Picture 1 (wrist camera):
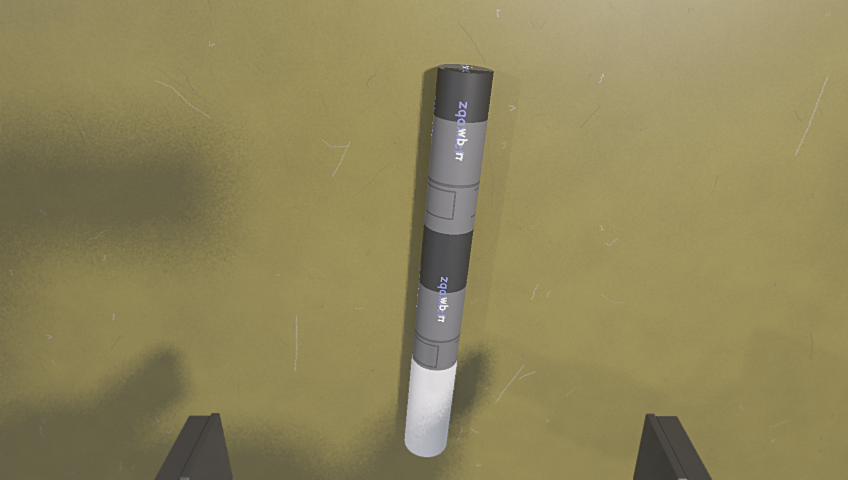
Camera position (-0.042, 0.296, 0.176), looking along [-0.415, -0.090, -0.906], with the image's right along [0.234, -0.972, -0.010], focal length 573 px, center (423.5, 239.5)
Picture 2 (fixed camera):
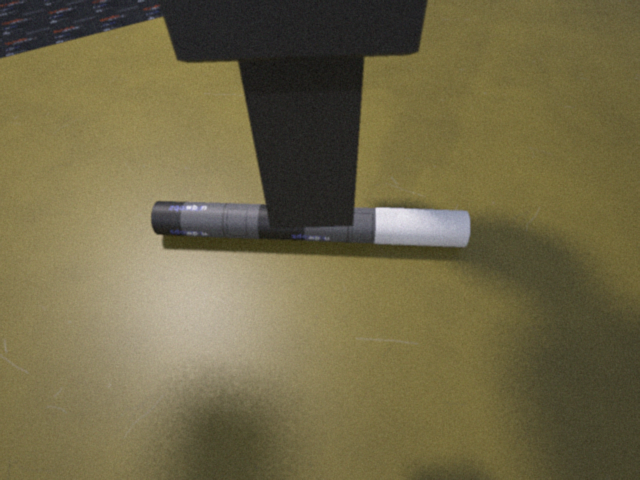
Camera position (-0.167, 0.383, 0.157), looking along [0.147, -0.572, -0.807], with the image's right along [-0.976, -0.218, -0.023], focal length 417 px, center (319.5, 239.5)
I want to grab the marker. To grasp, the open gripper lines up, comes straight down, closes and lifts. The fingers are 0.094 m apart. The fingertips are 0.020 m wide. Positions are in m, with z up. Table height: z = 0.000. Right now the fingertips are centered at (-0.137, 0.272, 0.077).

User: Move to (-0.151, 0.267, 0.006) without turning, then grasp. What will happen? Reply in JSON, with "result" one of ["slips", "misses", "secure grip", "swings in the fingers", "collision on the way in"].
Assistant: {"result": "secure grip"}

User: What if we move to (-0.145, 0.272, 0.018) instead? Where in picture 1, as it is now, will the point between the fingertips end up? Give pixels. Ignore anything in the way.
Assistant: (425, 327)

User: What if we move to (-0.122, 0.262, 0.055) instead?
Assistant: (483, 342)

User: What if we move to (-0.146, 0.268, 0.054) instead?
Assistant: (437, 405)
